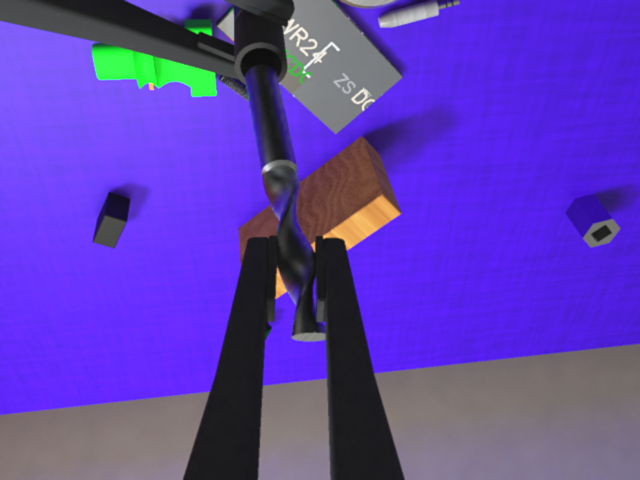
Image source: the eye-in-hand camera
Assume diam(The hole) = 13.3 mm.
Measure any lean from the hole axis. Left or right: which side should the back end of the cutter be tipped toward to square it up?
Left

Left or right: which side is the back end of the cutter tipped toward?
Right

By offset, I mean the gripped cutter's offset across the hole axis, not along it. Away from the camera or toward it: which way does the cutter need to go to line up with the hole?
toward

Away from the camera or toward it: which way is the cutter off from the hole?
away

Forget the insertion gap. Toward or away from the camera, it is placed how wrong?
Too far away from the camera

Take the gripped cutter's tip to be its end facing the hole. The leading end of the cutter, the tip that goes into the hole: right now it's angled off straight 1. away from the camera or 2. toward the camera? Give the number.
2

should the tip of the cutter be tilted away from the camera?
yes
